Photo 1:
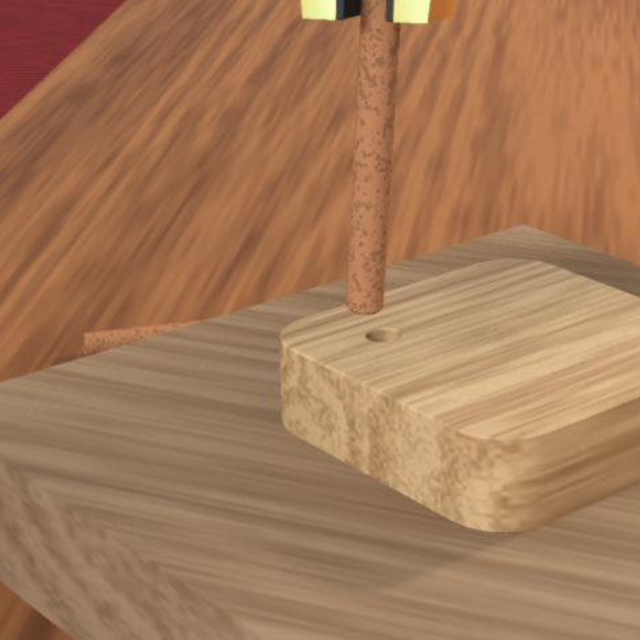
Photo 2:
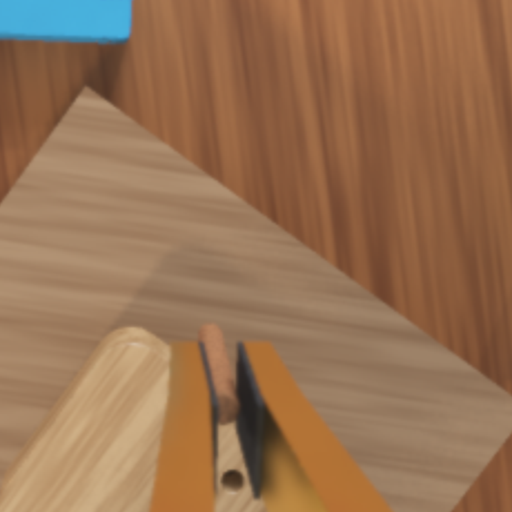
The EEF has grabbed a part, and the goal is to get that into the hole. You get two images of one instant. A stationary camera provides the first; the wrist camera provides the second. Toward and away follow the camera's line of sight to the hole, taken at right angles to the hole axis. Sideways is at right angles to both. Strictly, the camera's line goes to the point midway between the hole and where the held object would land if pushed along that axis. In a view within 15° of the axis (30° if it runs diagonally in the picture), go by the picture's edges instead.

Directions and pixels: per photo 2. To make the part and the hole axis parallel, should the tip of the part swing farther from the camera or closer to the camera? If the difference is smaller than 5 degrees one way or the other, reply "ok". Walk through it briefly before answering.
If it were straight, the part would be seen about 16° from end-on
It's seen about 13° from end-on
Its tail end leans 16 - 13 = 3° closer to the camera, so its tip points farther from the camera
Answer: ok

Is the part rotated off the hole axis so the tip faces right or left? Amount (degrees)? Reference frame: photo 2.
3 degrees right

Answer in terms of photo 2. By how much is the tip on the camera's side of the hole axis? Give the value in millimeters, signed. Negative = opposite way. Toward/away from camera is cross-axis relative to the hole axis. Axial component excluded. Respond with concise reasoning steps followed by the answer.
Photo 2: tip at (210, 335), hole at (232, 481)
Photo 1: tip at (364, 308), hole at (383, 334)
Let g be the gap along the axis, d the offset away from photo 2's camera, and s the offset to the right in photo 2
s ≈ 8.4 mm
In photo 2 it looks -37.0 mm out along the axis: 0.42 g + 0.91 d - 0.03 s = -37.0
In photo 1 it looks 4.7 mm out along the axis: 0.92 g + 0.38 d - 0.04 s = 4.7
Solving: g = 27.4 mm, d = -53.0 mm
Answer: 53.0

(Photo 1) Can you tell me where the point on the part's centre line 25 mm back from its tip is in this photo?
(371, 174)

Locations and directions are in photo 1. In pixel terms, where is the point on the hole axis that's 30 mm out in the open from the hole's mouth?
(381, 197)

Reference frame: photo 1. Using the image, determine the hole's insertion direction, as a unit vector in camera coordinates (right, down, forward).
[0.03, 0.91, 0.41]

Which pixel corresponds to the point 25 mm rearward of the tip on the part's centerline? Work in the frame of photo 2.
(214, 359)

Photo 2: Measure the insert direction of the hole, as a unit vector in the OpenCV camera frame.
[0.00, -0.05, 1.00]

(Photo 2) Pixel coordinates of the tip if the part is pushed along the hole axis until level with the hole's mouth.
(199, 311)

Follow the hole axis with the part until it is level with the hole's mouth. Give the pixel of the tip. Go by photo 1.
(366, 448)

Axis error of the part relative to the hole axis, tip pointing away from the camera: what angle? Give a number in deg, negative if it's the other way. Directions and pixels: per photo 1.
3

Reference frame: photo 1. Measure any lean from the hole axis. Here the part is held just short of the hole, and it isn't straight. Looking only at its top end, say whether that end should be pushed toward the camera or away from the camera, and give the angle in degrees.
Away from the camera, 3°

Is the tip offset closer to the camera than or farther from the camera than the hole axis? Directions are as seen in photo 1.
Closer

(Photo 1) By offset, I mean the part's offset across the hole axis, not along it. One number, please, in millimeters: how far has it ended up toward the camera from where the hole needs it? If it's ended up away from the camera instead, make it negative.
+53.8 mm
